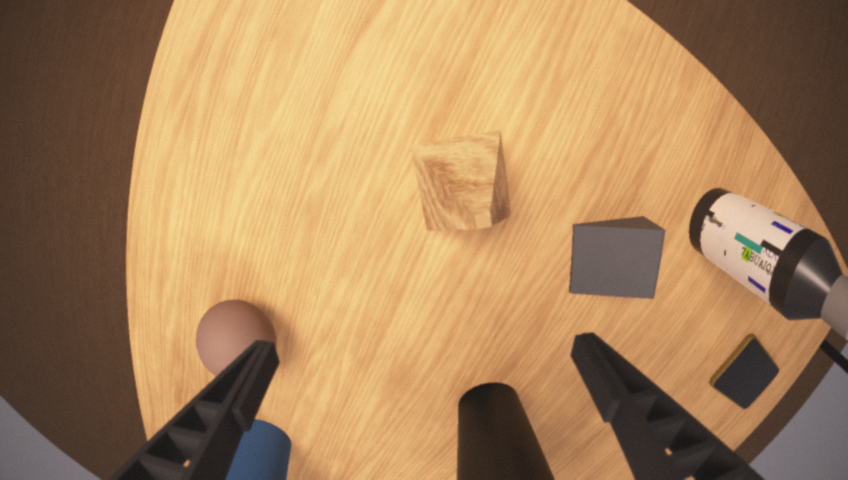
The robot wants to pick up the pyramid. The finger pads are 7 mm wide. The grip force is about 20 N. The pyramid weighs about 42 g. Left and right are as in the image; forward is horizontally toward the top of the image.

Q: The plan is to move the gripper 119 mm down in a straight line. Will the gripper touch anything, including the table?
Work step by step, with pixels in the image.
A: Path of the gripper's tip: (424, 354) to (421, 210)
Height above the table: 132 mm to 12 mm
After 94 mm, a finger hits the pyramid at (502, 220).
Answer: Yes
